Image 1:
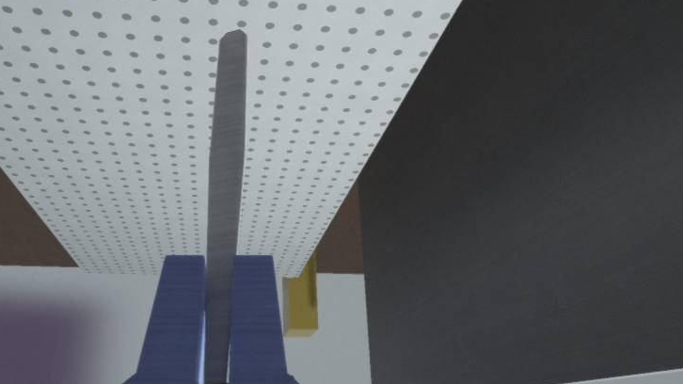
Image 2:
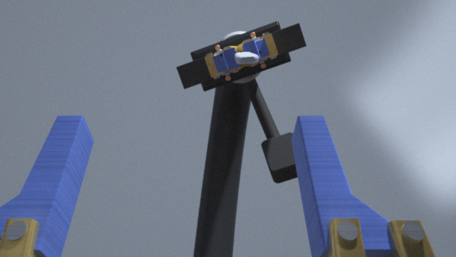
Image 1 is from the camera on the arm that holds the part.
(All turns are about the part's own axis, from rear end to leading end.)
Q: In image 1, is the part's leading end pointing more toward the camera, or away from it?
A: away
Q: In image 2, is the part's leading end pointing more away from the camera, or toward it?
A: toward
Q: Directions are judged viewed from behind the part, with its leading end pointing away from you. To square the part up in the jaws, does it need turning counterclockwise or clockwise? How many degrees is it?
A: clockwise, 16°
